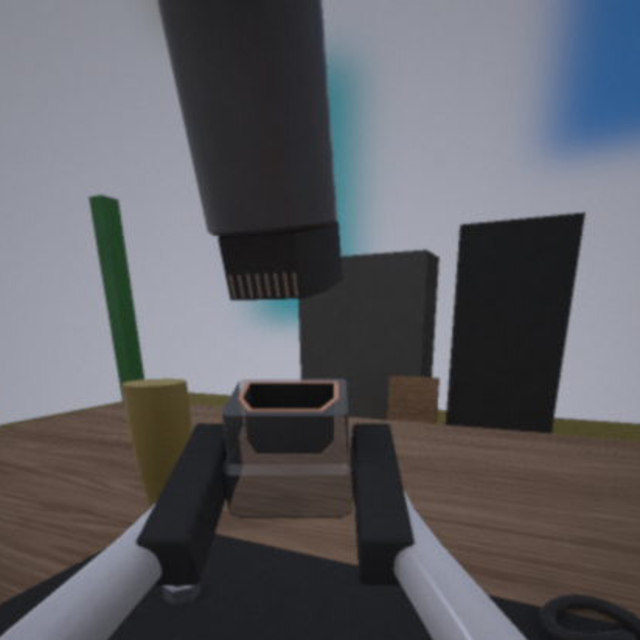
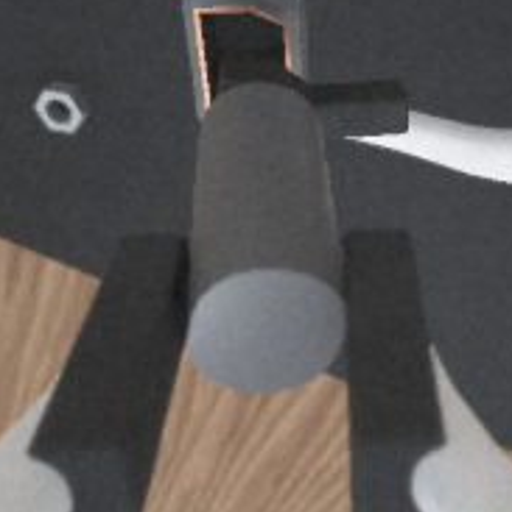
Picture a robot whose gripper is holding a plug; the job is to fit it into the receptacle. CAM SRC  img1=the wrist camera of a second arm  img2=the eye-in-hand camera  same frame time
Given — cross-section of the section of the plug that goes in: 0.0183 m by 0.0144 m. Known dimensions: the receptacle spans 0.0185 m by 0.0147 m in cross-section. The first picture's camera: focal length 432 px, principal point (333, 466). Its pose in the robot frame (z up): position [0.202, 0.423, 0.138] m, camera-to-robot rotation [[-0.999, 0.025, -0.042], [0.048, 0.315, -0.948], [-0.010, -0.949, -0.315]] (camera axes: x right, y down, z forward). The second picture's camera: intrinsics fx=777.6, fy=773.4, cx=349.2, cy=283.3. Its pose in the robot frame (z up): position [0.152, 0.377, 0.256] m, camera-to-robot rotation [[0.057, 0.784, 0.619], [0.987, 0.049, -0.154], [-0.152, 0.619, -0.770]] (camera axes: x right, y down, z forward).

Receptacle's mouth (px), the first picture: (289, 395)
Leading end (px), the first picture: (282, 290)
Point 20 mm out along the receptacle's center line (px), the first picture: (283, 291)
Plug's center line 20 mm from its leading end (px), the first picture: (261, 149)
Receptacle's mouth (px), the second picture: (245, 62)
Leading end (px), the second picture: (258, 110)
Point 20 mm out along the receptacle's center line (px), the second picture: (240, 110)
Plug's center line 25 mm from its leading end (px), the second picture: (262, 203)
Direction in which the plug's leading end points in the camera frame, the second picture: [-0.11, -0.68, 0.73]
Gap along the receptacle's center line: 20.7 mm
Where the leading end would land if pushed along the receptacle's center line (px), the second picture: (261, 61)
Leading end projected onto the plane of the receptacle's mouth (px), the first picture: (288, 400)
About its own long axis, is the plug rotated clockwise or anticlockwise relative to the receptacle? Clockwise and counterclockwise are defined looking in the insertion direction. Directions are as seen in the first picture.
Clockwise
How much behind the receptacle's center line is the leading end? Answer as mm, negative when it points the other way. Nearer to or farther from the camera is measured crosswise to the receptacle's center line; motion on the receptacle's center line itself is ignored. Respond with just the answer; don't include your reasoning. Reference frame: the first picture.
-2.9
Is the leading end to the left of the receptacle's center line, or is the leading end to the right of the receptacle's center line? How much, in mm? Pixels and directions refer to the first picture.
0.2 mm left
